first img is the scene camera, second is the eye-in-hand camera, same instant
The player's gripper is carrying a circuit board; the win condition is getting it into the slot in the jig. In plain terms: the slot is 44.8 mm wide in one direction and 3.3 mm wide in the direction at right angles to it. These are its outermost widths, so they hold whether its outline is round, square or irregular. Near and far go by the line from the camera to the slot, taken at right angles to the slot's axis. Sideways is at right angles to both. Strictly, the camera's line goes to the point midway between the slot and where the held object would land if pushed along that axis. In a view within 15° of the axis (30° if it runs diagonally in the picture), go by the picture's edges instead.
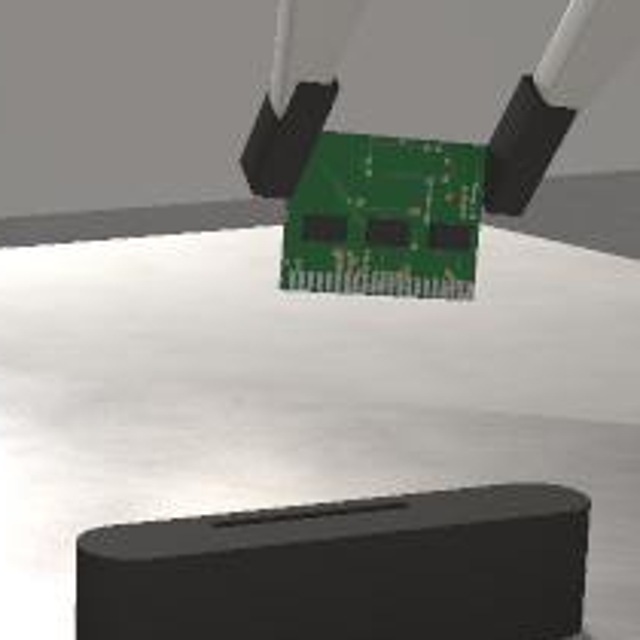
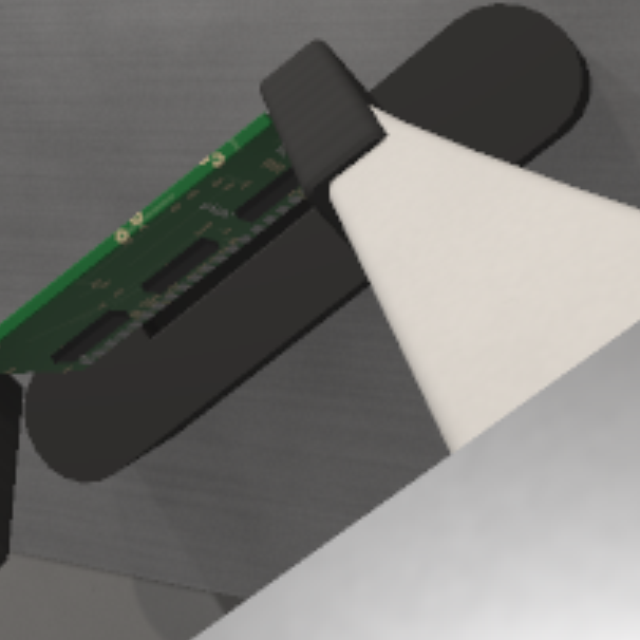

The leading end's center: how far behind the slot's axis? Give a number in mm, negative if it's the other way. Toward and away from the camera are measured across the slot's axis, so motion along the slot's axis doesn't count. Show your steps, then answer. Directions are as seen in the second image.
The second image: leading end at (207, 266), slot at (240, 253)
The first image: leading end at (377, 295), slot at (312, 514)
Let g be the gap along the axis, d the offset away from the second image's camera, and s the offset downward in the second image
s ≈ 0.5 mm
In the second image it looks 4.5 mm out along the axis: 0.33 g + 0.94 d = 4.5
In the first image it looks 44.4 mm out along the axis: 0.95 g - 0.03 d - 0.3 s = 44.4
Solving: g = 46.5 mm, d = -11.5 mm
Answer: -11.5
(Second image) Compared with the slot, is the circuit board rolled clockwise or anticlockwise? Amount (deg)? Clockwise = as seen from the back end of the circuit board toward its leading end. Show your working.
Across its leading end, its midline runs from (81, 364) to (339, 163)
Matched to the slot, that would run from (81, 364) to (339, 163)
So it's rolled about 0°
Answer: 0°
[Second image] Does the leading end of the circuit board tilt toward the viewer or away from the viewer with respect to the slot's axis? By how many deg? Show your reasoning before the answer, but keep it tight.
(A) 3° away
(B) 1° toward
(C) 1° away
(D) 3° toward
Leading end at (207, 266)
30 mm back along its center line: (112, 248)
If it were straight, that would be at (107, 295)
The difference has a component of 15.7 px toward the viewer
At about 8.67 px/mm, that's 15.7 / 8.67 = 1.8 mm
Its back end leans asin(1.8 / 30) = 3° that way, so its leading end points away from the viewer
Answer: A
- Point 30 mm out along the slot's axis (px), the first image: (317, 373)
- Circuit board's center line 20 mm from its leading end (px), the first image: (386, 195)
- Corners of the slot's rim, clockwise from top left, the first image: (209, 523), (405, 502), (412, 506), (216, 527)
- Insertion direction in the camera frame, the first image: [-0.01, 0.97, 0.26]
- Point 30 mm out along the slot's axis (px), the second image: (174, 272)
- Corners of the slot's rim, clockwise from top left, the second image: (138, 323), (336, 161), (349, 177), (149, 339)
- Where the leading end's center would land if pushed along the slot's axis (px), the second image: (305, 237)
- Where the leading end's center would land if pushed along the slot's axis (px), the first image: (368, 516)
